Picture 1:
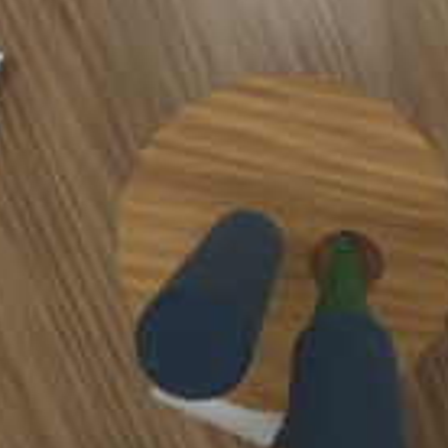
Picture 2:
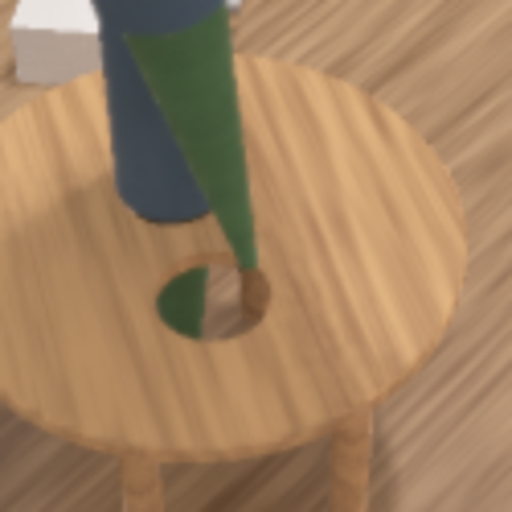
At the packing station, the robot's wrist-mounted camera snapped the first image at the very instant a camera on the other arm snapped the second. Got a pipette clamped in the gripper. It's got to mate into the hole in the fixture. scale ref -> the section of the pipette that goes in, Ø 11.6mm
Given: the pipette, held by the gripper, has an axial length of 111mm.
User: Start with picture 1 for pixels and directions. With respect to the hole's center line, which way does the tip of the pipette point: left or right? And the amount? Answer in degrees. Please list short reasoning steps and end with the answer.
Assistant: Tip at [340, 240]
50 mm back along its center line: [344, 371]
If it were straight, that would be at [341, 305]
The difference has a component of 3.5 px right
At about 7.4 px/mm, that's 3.5 / 7.4 = 0.5 mm
Its rear end leans asin(0.5 / 50) = 1° that way, so its tip points left
Answer: Left, 1°
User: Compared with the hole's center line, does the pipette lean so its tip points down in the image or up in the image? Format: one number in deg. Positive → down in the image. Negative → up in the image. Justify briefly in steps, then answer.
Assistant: Tip at [340, 240]
50 mm back along its center line: [344, 371]
If it were straight, that would be at [341, 305]
The difference has a component of 68.2 px down in the image
At about 7.09 px/mm, that's 68.2 / 7.09 = 9.6 mm
Its rear end leans asin(9.6 / 50) = 11° that way, so its tip points up in the image
Answer: -11
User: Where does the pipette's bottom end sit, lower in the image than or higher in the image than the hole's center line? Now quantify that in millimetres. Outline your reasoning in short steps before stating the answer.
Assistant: Tip at [340, 240], hole at [345, 267]
Gap along the axis ≈ 1.8 mm
Pushed straight in, it lands at [340, 238]
Its miss has a component of 28.7 px up in the image
Scale that way ≈ 5.19 px/mm
Offset = 28.7 / 5.19 = 5.5 mm
Answer: Higher, 5.5 mm
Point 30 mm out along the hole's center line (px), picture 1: [347, 305]
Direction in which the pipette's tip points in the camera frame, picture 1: [0.01, -0.34, 0.94]
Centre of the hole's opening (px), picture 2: [212, 295]
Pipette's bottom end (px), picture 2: [249, 262]
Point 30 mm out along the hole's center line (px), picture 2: [203, 106]
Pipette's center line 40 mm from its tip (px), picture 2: [177, 25]
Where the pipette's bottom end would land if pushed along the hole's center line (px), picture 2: [249, 272]
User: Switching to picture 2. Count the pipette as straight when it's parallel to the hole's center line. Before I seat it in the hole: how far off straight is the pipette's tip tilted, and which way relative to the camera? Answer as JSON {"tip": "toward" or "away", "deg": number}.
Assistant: {"tip": "away", "deg": 5}
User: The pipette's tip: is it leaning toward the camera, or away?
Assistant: away
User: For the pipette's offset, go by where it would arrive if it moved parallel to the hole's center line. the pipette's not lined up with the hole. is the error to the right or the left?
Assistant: to the right
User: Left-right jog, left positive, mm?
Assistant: 4.5 mm
